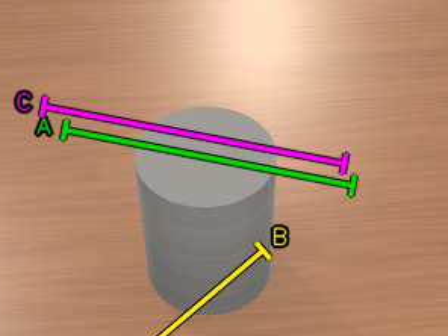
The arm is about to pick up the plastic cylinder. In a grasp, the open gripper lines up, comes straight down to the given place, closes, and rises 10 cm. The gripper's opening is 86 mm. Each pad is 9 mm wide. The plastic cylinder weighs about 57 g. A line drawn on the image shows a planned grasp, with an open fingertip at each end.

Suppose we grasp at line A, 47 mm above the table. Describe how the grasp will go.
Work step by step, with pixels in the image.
Open fingertips: (64, 129) and (352, 185)
Way in: clear.
The fingers overlap it by 3 mm from their tips.
Width at the pads: 39 mm
Once gripped, the pads press on it head-on.
Weight: about 57 g
Center of mass: (207, 213), 2 mm horizontally from the middle of where it's gripped
The pads can hold that.
Answer: It's held firmly, and lifts cleanly.
